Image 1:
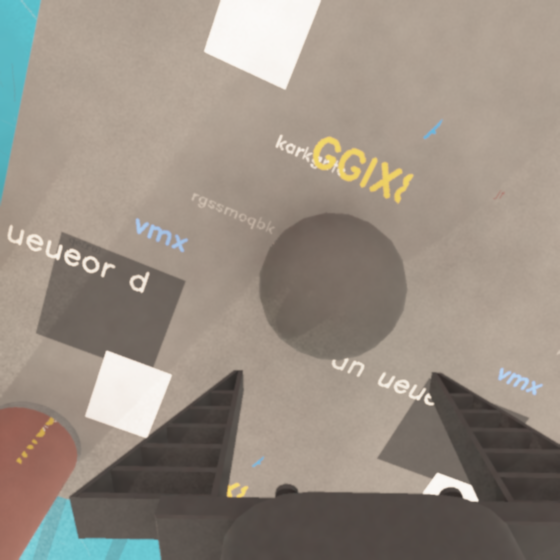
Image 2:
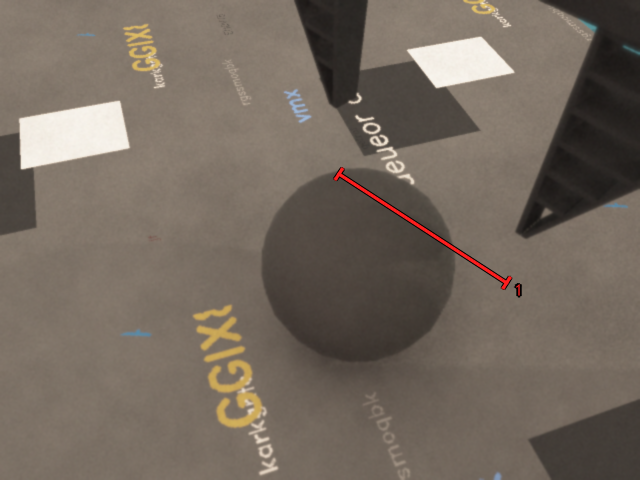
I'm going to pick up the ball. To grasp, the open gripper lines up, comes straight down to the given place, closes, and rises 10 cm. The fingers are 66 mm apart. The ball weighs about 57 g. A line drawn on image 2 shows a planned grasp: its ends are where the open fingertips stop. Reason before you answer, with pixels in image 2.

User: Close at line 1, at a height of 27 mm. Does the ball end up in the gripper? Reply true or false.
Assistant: Open fingertips: (338, 174) and (506, 282)
Way in: clear.
The fingers overlap it by 19 mm from their tips.
They only catch its edge, so the first finger pushes it aside.
Answer: false
